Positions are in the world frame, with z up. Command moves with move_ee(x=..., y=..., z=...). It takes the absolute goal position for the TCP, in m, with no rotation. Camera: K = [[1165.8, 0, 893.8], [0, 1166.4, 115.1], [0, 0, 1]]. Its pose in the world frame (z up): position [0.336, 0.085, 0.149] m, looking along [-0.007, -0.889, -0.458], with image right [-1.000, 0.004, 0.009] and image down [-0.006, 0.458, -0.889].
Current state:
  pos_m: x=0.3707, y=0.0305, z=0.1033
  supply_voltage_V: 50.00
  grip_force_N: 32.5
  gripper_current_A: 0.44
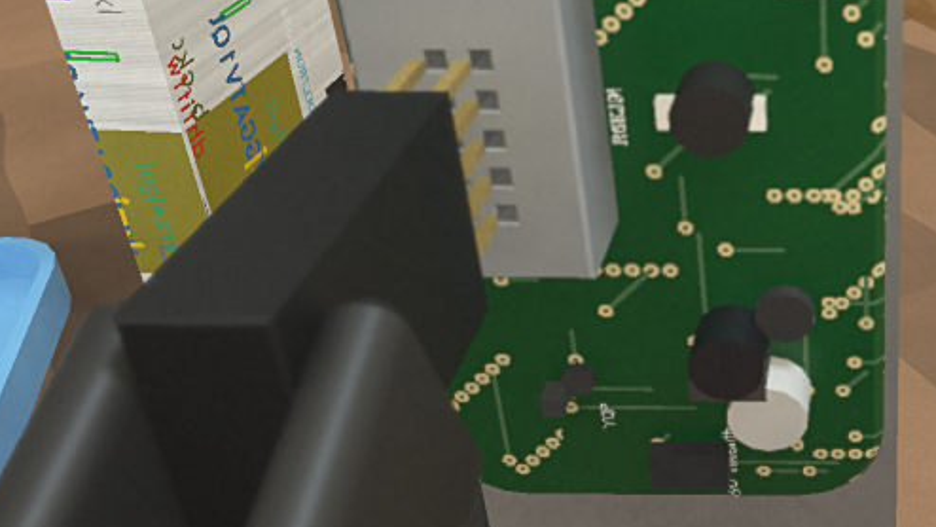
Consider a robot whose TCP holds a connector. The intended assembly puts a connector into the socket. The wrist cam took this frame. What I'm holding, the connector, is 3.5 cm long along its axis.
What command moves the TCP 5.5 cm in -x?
move_ee(x=0.3157, y=0.0305, z=0.1033)
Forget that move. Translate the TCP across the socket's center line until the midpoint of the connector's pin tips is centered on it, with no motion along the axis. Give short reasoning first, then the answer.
Now at x=0.3707, y=0.0305, z=0.1033
Move by x=-0.0007, y=0.0000, z=-0.0002
x: 0.3707 - 0.0007 = 0.3700
y: 0.0305 + 0.0000 = 0.0305
z: 0.1033 - 0.0002 = 0.1031
Final answer: move_ee(x=0.3700, y=0.0305, z=0.1031)
